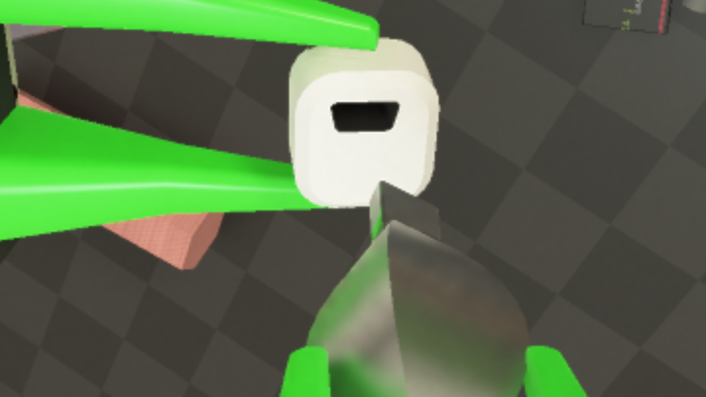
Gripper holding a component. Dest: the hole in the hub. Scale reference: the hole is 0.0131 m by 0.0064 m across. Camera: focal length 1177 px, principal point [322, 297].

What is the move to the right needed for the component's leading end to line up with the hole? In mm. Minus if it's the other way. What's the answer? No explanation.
-2

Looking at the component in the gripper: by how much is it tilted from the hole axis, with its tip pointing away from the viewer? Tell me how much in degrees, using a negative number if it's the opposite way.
-3

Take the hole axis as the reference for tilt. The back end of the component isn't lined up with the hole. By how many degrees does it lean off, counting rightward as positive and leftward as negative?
-7°

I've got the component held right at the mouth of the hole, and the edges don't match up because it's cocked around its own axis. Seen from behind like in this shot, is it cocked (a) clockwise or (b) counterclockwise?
a

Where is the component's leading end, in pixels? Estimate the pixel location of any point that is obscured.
[401, 203]

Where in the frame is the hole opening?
[364, 117]

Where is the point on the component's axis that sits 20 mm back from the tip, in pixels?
[408, 283]

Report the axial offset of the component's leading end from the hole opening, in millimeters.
30

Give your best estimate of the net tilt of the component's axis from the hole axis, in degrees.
8
